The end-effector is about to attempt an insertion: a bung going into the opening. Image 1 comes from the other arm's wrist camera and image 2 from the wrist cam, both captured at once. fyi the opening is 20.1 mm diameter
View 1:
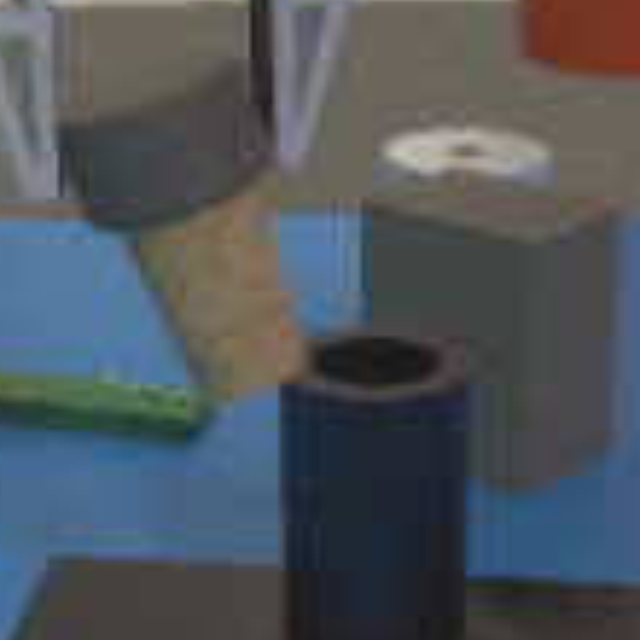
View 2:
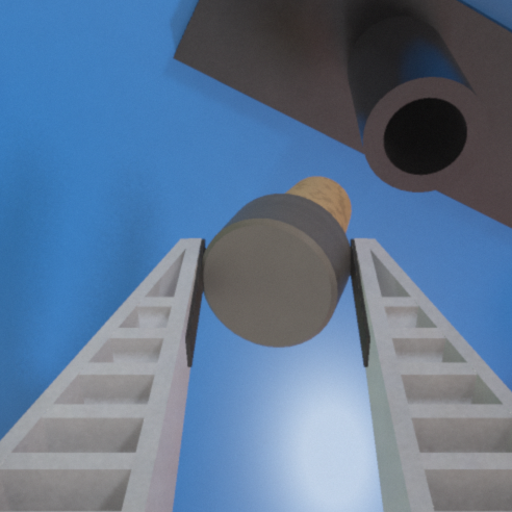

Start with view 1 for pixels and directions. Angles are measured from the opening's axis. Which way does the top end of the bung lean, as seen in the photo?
Left
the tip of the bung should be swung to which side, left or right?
left
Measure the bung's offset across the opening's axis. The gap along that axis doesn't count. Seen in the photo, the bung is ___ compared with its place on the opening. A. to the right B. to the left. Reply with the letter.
B
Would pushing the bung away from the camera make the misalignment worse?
No
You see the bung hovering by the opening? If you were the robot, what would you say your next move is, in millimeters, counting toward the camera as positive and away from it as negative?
-23.2 mm
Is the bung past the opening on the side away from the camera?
No
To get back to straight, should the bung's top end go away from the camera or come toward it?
Toward
